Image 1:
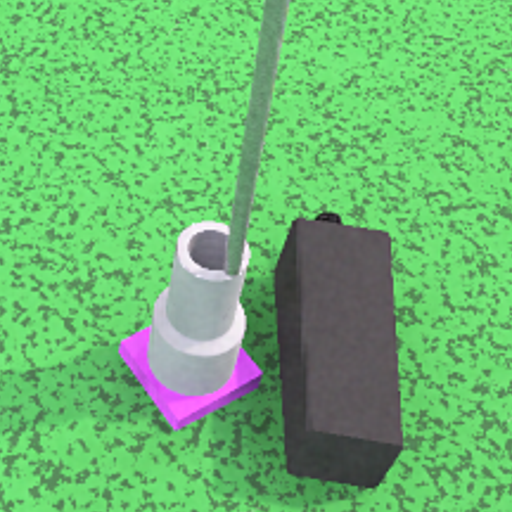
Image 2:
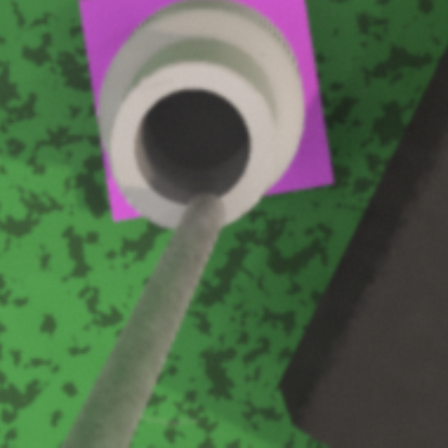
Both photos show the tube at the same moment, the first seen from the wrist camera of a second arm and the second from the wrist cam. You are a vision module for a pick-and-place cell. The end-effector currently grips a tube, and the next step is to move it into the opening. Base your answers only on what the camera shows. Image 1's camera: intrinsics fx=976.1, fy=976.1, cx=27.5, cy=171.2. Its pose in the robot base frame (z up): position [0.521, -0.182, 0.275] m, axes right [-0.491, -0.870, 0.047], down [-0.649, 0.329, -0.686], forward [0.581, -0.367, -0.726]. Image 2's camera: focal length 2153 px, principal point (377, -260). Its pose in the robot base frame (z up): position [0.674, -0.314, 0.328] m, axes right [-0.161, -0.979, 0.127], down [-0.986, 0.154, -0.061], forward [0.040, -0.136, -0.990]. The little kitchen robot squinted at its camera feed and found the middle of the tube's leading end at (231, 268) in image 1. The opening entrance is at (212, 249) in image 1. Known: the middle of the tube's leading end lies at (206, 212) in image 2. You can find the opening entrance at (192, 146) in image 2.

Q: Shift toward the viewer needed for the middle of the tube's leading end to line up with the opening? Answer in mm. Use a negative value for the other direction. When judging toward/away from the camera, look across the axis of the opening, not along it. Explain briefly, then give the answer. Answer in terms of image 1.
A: Tip at (231, 268), opening at (212, 249)
Gap along the axis ≈ 0.3 mm
Pushed straight in, it lands at (231, 269)
Its miss has a component of 15.2 px toward the viewer
Scale that way ≈ 2.89 px/mm
Offset = 15.2 / 2.89 = 5.3 mm
Answer: -5.3
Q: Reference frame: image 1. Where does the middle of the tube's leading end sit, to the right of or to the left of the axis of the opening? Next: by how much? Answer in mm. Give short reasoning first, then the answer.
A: Tip at (231, 268), opening at (212, 249)
Gap along the axis ≈ 0.3 mm
Pushed straight in, it lands at (231, 269)
Its miss has a component of 22.5 px to the right
Scale that way ≈ 3.71 px/mm
Offset = 22.5 / 3.71 = 6.1 mm
Answer: right, 6.1 mm
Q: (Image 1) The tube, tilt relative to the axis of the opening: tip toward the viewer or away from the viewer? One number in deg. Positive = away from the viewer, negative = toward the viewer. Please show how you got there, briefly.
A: If it were straight, the tube would be seen about 37° from end-on
It's seen about 33° from end-on
Its back end leans 37 - 33 = 4° toward the viewer, so its tip points away from the viewer
Answer: +4
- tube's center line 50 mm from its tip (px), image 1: (251, 153)
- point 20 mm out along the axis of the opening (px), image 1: (222, 204)
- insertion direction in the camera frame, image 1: [0.02, 0.66, 0.75]
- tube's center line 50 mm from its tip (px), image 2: (156, 317)
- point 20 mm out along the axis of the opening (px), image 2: (186, 171)
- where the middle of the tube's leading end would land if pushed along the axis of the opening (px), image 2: (206, 212)
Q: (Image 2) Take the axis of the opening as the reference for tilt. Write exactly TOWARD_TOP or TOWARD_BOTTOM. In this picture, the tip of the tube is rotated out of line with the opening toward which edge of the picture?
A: TOWARD_TOP
